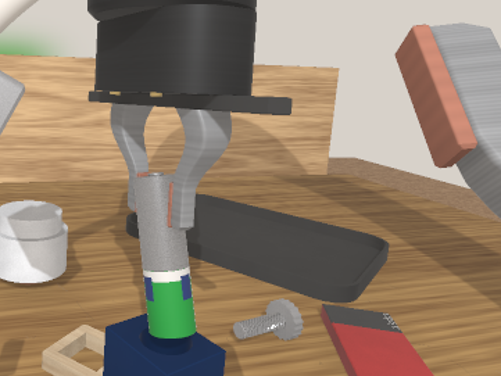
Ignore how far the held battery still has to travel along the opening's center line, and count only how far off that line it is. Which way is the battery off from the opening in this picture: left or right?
right
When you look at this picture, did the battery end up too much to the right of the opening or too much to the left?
right
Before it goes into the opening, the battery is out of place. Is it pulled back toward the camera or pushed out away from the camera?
Pushed out
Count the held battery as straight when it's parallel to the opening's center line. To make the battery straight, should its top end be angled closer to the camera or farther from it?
It should be angled closer to the camera.
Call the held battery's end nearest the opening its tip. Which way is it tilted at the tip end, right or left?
right
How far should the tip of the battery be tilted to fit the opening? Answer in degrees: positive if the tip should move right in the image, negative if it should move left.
-11°
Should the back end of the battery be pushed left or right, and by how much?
Right, 11°
